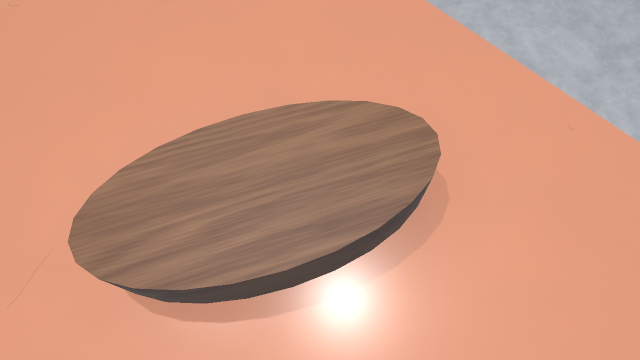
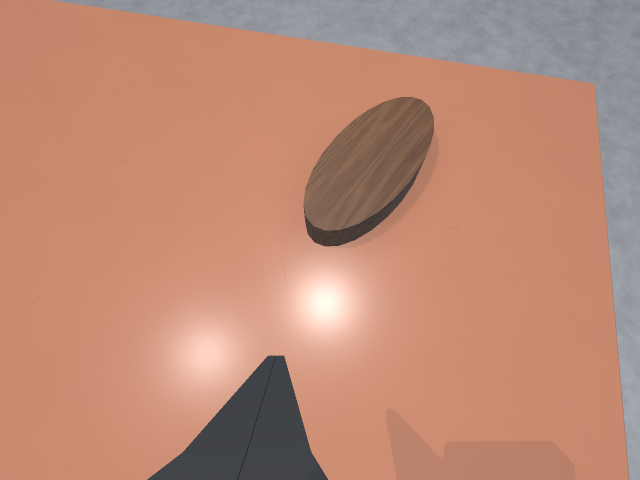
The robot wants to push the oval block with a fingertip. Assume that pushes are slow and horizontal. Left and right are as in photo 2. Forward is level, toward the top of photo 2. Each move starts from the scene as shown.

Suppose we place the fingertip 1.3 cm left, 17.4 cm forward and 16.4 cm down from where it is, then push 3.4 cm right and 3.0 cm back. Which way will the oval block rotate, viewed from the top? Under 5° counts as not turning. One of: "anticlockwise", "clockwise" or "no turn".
anticlockwise

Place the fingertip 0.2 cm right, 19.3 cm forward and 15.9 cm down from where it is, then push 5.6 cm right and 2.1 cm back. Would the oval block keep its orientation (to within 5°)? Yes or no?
No

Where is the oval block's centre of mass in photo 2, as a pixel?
(369, 169)
